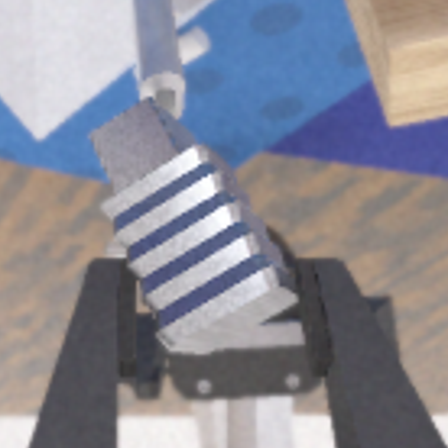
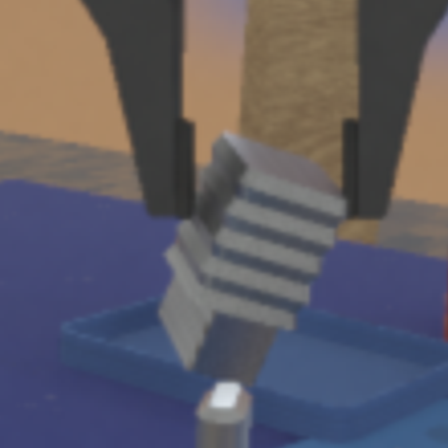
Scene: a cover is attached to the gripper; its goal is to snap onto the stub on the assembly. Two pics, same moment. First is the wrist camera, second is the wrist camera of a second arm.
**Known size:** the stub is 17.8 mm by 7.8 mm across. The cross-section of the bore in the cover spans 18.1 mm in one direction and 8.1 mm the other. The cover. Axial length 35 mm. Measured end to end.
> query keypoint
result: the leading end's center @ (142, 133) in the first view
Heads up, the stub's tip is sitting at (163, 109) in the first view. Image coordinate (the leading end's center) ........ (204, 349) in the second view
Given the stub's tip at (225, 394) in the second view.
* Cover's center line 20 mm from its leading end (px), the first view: (194, 235)
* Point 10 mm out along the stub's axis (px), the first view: (170, 157)
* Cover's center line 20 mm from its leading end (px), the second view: (250, 244)
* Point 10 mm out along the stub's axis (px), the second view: (229, 336)
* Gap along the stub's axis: 6.5 mm
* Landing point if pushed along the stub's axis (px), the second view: (201, 386)
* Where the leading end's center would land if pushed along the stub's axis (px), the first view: (139, 102)
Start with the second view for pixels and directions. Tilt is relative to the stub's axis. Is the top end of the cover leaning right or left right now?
Right
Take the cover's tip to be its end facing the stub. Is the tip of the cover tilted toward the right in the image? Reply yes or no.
no
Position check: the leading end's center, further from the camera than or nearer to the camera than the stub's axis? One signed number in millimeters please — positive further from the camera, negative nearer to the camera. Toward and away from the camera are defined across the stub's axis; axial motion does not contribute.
3.4
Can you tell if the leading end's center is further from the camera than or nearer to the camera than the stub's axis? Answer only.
Further
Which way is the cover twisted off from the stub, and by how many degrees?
Counterclockwise, 25°
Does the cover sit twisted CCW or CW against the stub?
It sits twisted 25° CCW.
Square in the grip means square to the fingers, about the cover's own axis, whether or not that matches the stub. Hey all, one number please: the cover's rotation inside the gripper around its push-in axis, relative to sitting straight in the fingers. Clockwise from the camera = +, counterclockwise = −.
-24°
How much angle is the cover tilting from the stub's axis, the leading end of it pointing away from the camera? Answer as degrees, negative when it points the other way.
5
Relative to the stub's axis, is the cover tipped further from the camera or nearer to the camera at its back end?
Nearer
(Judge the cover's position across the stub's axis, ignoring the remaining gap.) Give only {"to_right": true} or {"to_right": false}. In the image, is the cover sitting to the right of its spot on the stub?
{"to_right": false}
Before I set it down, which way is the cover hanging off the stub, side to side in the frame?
Left
